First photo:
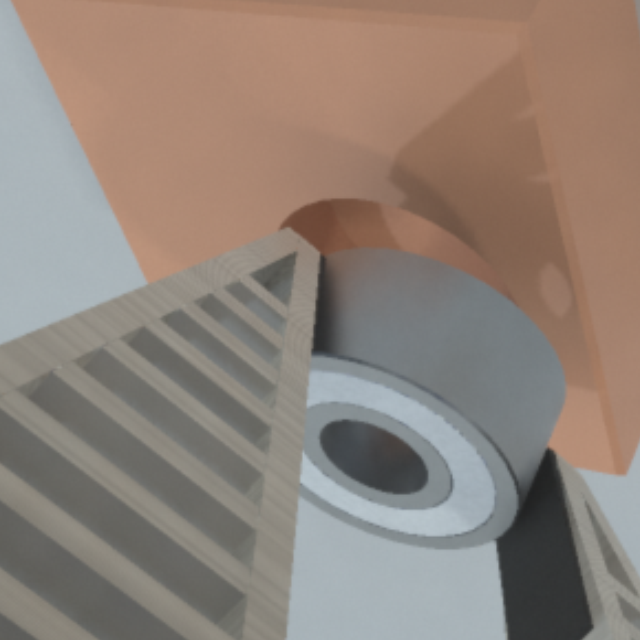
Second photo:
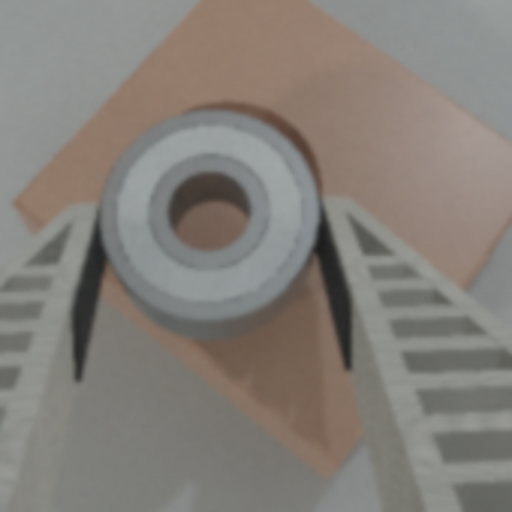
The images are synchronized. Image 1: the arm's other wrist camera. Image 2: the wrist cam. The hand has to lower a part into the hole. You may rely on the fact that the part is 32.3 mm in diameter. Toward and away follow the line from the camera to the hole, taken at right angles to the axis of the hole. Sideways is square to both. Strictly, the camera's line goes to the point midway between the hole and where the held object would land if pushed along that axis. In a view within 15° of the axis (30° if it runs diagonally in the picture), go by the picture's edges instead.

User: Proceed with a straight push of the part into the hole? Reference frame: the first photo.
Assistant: No. Move the part 6 mm left and 11 mm away from the camera. Then slide it straight in.
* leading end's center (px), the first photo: [426, 351]
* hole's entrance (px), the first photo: [396, 300]
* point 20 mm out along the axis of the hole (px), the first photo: [323, 428]
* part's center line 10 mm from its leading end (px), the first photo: [391, 423]
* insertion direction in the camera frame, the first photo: [0.35, -0.66, 0.66]
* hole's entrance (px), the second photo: [228, 188]
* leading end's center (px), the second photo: [214, 238]
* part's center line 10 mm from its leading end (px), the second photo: [211, 219]
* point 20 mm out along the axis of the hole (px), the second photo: [226, 147]
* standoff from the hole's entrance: 12 mm
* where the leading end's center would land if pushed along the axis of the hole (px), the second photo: [215, 257]
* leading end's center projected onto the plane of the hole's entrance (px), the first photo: [467, 276]
